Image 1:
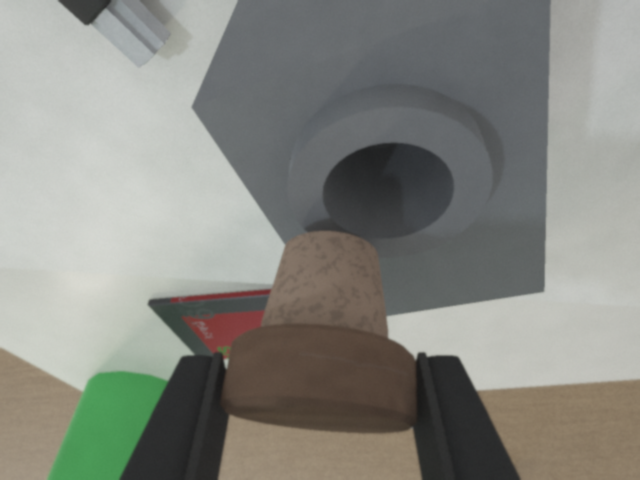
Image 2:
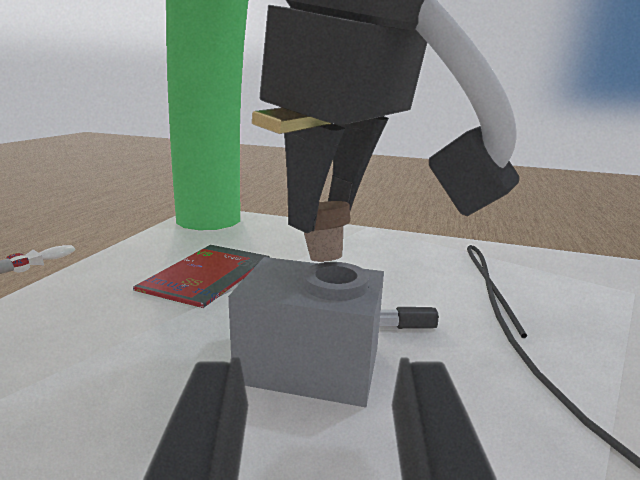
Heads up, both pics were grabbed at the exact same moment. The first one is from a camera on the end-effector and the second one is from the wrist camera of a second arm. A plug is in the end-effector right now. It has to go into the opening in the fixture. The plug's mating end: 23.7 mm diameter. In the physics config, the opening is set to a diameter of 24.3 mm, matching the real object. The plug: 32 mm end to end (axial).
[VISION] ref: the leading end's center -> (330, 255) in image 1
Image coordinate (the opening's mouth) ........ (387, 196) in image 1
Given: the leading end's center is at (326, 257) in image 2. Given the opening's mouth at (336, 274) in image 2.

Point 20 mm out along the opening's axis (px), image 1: (395, 284)
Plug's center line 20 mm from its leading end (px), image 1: (322, 352)
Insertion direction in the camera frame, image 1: [0.04, -0.76, 0.65]
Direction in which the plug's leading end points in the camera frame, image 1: [0.08, -0.87, 0.49]
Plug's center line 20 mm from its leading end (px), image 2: (323, 224)
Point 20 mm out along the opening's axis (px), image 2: (337, 241)
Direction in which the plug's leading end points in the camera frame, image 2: [0.10, 0.97, 0.21]
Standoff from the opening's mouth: 3.8 mm
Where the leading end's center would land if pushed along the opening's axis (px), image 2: (326, 263)
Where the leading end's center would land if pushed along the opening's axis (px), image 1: (331, 241)
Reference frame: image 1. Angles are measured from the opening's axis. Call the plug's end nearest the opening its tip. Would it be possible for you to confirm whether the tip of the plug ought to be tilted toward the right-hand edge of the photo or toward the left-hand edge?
It ought to be tilted toward the left-hand edge.
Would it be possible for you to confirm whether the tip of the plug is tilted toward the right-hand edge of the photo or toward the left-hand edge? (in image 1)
It is tilted toward the right-hand edge.
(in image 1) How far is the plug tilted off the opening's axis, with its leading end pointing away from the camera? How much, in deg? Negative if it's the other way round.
-10.8
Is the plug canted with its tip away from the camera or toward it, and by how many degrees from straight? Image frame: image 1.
Tip toward the camera, 10.8°
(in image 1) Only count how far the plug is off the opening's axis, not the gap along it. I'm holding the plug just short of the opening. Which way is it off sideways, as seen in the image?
Left.
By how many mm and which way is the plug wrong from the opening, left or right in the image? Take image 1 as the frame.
11.3 mm left
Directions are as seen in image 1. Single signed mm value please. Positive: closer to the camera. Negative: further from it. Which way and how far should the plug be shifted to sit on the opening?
12.7
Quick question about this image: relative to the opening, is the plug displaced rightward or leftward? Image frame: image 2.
It's displaced leftward.
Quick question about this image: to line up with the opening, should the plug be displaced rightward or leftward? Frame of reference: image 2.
It should be displaced rightward.
